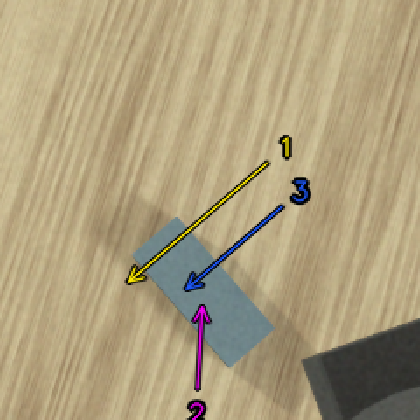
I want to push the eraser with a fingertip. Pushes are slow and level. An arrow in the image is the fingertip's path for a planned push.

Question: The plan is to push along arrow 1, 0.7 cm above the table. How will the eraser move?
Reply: It slides, and turns counterclockwise by about 55° (seen from above).
